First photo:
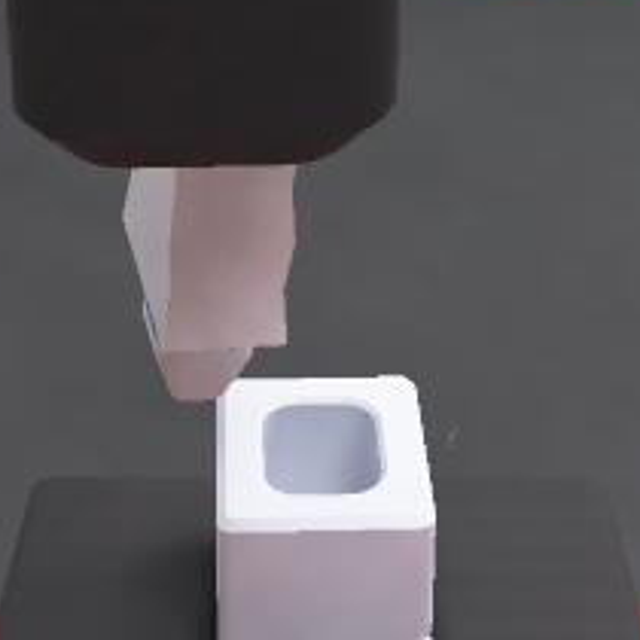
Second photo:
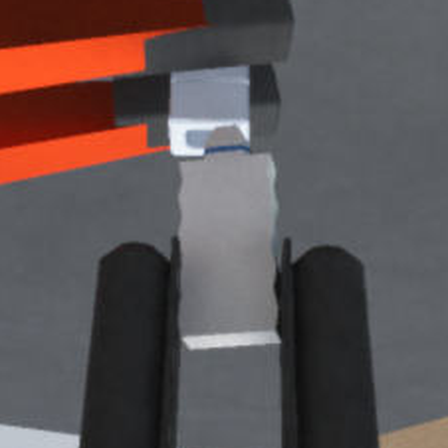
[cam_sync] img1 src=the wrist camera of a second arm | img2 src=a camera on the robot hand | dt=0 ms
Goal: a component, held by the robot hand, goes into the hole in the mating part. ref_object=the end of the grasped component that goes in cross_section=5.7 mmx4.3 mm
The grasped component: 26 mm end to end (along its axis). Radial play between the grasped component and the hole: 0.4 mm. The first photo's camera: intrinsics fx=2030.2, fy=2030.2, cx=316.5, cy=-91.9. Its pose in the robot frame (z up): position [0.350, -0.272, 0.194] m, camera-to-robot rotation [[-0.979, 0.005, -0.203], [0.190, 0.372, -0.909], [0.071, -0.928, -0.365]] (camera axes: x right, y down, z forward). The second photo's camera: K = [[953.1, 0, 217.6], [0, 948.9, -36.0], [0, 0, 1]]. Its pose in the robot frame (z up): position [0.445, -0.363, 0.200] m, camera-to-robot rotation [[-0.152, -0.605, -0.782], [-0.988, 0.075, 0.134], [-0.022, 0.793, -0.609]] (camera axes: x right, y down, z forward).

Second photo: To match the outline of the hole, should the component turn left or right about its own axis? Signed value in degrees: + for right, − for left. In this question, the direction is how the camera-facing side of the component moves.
11

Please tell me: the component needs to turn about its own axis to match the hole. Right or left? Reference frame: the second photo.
right

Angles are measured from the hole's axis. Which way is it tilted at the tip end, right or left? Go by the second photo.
left

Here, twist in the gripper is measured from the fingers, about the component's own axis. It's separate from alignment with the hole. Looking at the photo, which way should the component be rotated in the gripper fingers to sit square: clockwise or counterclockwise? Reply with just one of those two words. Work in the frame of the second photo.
clockwise

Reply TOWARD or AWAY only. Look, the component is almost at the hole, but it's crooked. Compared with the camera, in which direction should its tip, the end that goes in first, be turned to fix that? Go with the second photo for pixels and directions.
AWAY

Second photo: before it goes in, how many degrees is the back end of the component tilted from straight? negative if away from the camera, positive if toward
-4°

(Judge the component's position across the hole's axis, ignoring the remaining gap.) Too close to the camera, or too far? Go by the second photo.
Too close.

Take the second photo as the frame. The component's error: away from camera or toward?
Toward the camera.

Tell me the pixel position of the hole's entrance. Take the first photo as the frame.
[320, 443]

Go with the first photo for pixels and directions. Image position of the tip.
[193, 380]

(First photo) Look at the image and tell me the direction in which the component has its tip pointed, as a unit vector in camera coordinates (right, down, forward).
[-0.08, 0.94, 0.33]

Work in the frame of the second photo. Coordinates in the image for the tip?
[227, 129]

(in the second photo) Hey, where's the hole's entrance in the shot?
[209, 139]

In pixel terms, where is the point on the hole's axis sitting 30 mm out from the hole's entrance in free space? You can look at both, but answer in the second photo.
[202, 373]

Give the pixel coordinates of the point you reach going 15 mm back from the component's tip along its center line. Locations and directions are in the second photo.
[229, 244]

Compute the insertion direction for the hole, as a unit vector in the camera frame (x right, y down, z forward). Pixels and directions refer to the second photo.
[0.02, -0.75, 0.66]

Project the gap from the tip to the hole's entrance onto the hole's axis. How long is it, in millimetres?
1.7 mm

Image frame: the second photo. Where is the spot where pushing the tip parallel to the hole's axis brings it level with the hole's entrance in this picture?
[227, 118]

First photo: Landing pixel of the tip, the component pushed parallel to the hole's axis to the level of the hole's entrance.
[194, 412]

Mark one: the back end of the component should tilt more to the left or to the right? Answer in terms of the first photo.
left

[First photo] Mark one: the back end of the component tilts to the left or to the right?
right
